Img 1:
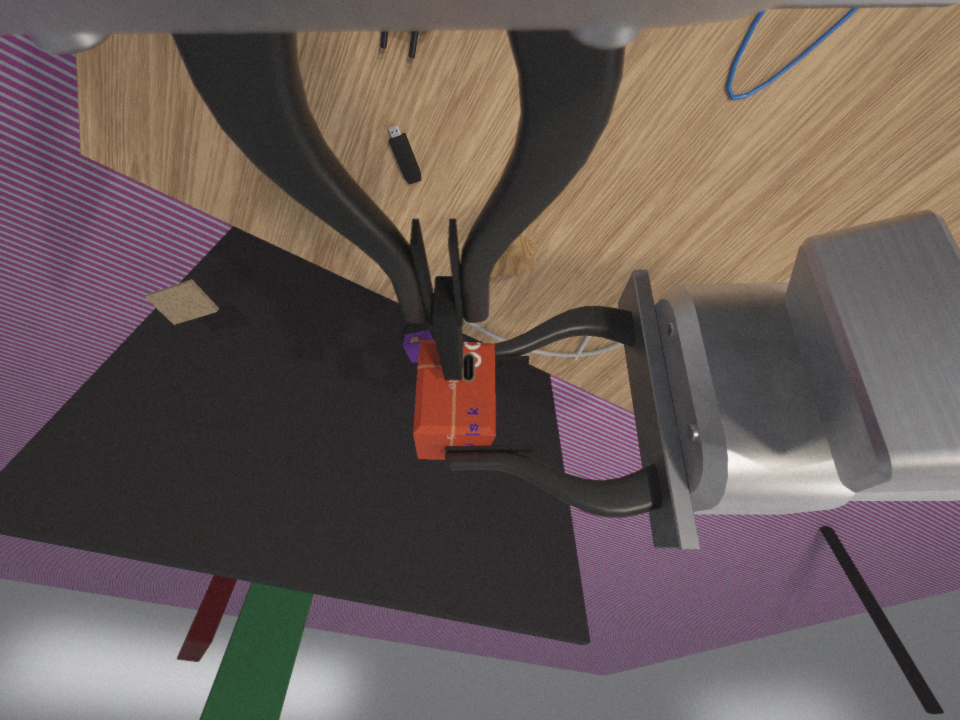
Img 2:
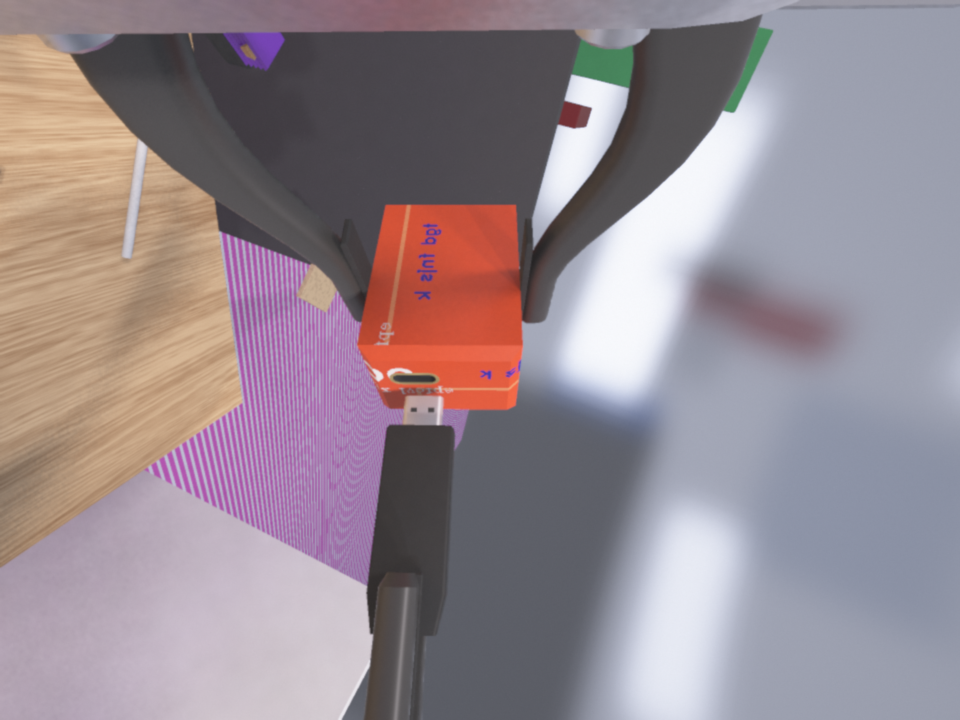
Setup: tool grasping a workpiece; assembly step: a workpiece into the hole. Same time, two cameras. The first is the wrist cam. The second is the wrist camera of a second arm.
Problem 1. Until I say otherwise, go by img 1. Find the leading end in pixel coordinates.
(455, 369)
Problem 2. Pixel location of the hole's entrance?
(468, 367)
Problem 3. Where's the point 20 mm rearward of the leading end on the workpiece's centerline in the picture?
(450, 341)
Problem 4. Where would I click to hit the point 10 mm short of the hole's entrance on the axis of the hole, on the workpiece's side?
(470, 354)
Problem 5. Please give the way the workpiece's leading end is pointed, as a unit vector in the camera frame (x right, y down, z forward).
[0.01, 0.41, 0.91]
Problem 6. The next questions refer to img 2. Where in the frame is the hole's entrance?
(414, 378)
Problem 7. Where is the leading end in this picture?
(424, 397)
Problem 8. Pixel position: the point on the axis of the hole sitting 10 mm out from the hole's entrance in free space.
(409, 422)
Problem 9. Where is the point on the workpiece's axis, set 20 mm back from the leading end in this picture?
(416, 493)
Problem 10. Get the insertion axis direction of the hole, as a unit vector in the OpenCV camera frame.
[0.01, -0.84, 0.54]
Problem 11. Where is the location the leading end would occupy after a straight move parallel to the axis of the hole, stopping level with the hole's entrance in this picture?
(425, 388)
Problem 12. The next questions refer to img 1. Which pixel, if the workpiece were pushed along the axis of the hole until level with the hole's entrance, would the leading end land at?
(455, 371)
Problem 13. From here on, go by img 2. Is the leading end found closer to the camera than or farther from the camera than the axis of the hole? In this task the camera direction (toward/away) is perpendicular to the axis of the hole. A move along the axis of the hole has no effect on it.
Farther
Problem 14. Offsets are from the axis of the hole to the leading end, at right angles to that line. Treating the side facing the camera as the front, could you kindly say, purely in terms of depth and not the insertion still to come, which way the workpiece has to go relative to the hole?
Toward the front
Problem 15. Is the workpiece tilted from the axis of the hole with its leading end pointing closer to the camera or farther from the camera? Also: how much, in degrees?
6° closer
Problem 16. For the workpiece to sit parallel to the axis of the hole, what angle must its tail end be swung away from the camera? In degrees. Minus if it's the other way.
-6
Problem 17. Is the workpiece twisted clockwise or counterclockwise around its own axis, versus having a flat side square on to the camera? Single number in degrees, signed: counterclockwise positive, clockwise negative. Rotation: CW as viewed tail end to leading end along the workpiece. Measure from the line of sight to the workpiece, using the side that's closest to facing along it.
+9
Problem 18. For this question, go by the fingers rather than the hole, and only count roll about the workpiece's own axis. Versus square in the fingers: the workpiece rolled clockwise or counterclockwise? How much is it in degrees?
0°
